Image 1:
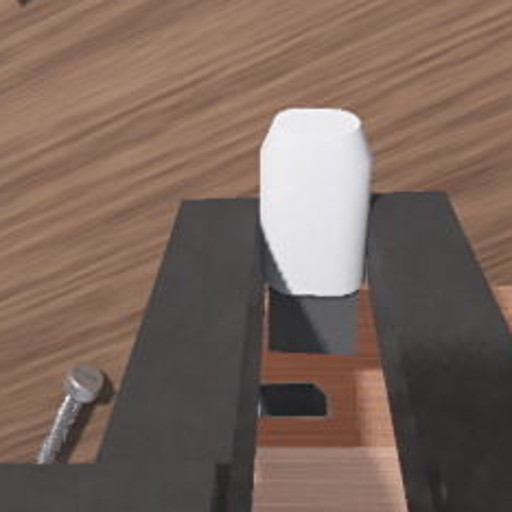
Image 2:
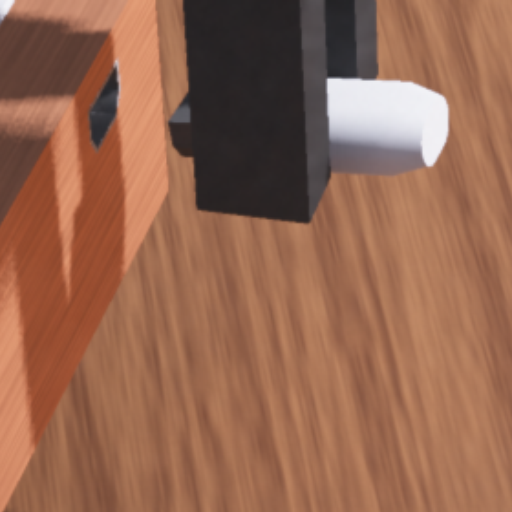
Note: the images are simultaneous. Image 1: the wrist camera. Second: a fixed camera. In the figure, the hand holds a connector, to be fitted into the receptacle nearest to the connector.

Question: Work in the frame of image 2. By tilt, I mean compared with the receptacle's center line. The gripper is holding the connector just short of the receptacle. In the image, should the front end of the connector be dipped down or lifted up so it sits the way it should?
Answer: up

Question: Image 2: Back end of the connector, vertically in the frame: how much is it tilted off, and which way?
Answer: 4°, up

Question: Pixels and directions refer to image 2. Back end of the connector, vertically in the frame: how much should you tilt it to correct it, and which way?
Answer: 4°, down

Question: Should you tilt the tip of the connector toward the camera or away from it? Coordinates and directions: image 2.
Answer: toward

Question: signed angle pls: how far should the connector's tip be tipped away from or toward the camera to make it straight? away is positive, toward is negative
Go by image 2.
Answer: -7°

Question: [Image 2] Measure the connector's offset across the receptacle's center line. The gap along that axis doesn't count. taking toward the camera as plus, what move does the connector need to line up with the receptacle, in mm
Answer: -7 mm

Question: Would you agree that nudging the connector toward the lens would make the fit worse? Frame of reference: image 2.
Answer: Yes
